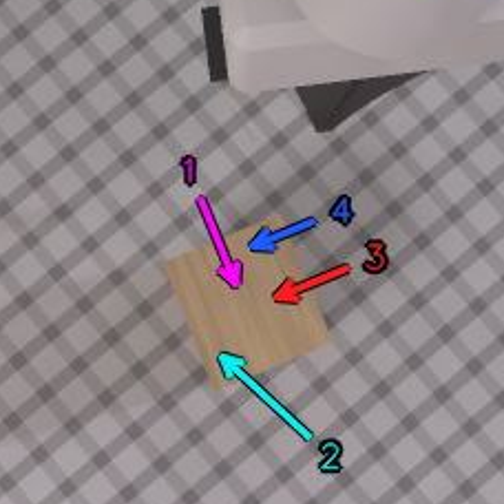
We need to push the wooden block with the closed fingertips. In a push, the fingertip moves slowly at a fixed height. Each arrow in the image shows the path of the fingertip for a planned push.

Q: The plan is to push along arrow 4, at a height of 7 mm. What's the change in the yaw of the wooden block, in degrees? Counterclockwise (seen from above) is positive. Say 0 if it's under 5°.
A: 31
